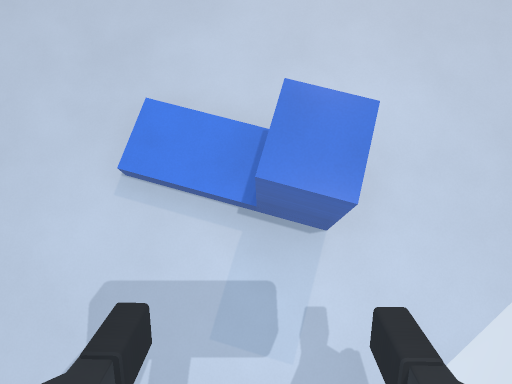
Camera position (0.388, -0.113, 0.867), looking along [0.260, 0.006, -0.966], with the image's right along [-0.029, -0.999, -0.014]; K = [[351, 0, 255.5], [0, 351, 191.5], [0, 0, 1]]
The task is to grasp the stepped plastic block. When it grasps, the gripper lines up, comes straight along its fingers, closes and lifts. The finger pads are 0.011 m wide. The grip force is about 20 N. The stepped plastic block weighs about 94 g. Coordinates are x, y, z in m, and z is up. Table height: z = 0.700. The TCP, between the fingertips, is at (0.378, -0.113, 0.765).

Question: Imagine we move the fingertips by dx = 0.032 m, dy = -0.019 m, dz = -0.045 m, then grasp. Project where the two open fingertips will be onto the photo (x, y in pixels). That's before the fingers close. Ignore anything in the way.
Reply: (231, 232) and (374, 233)

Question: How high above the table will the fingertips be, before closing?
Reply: 0.021 m

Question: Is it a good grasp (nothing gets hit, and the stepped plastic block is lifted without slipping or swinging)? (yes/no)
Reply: no

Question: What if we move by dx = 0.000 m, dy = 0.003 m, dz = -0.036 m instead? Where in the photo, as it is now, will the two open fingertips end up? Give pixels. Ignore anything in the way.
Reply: (172, 314) and (334, 317)

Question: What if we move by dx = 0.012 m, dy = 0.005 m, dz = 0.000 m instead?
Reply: (134, 278) and (347, 281)

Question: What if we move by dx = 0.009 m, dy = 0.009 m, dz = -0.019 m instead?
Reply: (142, 289) and (321, 292)

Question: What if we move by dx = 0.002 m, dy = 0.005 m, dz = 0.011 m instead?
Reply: (119, 321) and (364, 325)

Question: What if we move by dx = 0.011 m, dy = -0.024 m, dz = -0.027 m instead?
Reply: (243, 282) and (412, 284)
